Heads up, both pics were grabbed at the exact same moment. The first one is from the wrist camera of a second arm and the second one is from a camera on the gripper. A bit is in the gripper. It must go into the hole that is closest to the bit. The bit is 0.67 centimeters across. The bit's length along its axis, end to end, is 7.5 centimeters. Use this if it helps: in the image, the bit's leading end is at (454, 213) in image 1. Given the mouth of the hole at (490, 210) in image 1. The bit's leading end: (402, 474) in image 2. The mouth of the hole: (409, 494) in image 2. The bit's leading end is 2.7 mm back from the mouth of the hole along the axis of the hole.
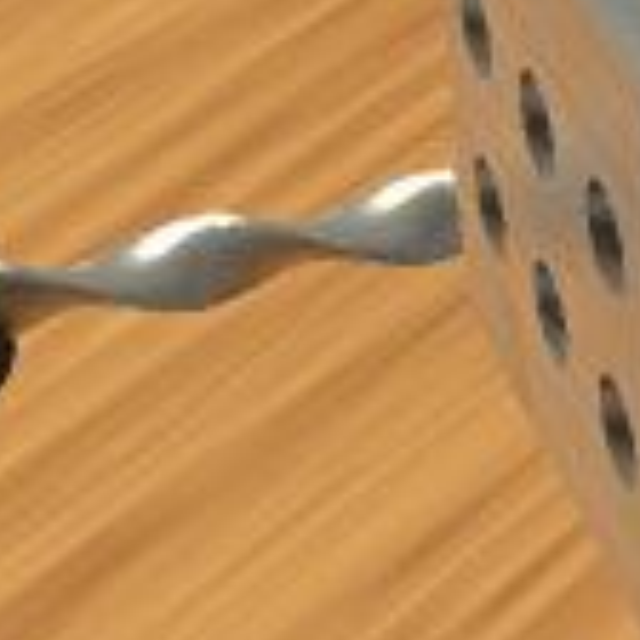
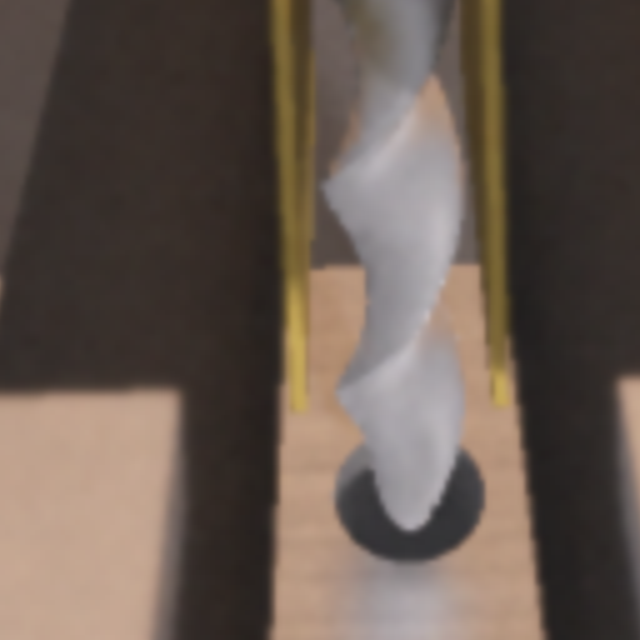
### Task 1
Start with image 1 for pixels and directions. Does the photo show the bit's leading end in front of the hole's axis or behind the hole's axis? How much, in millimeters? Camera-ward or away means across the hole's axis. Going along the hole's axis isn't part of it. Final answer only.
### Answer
0.6 mm in front
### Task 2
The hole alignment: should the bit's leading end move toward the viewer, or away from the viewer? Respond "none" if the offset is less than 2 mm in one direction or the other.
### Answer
none
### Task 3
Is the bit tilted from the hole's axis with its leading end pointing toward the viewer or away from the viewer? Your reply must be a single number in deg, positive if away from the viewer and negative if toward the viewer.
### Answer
0.3
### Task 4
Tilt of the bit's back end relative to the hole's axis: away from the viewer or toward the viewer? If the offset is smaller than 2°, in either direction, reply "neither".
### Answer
neither
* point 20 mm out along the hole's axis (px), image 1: (218, 265)
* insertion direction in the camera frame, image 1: [0.93, -0.22, 0.30]
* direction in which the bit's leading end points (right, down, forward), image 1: [0.93, -0.21, 0.31]
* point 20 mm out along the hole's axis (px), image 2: (402, 265)
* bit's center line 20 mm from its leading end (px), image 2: (394, 242)
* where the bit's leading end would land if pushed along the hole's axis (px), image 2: (403, 503)
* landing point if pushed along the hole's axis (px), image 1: (491, 206)
